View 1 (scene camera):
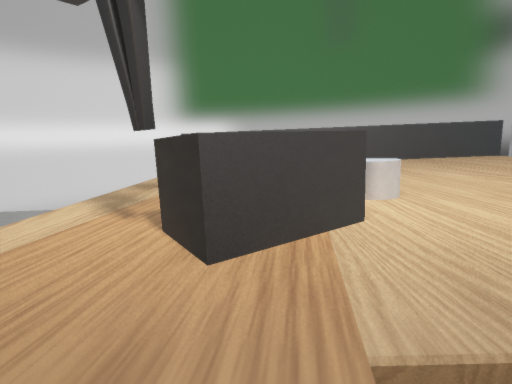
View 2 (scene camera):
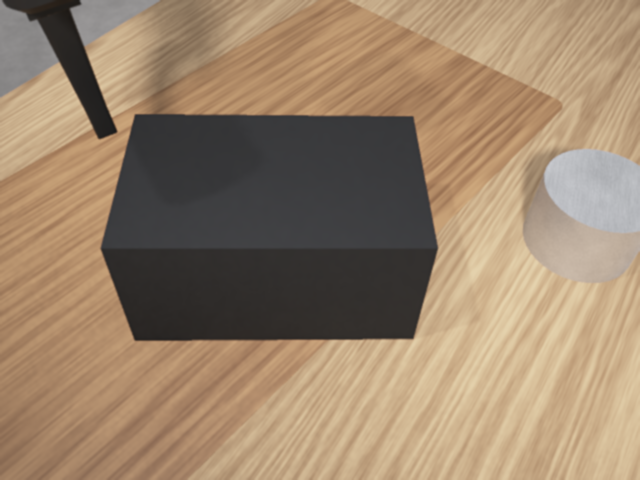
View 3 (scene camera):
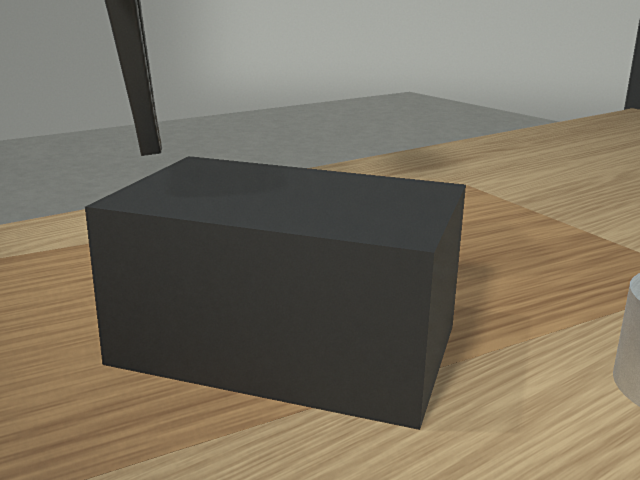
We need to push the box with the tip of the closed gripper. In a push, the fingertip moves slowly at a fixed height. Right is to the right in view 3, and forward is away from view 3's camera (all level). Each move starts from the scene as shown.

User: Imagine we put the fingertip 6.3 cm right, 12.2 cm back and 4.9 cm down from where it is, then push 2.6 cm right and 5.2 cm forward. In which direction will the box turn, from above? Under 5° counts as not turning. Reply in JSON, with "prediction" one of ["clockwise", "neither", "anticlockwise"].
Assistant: {"prediction": "anticlockwise"}

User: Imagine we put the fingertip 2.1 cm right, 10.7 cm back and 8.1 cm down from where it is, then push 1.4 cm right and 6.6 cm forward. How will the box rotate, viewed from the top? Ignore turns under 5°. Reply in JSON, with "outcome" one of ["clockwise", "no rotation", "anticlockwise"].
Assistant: {"outcome": "clockwise"}
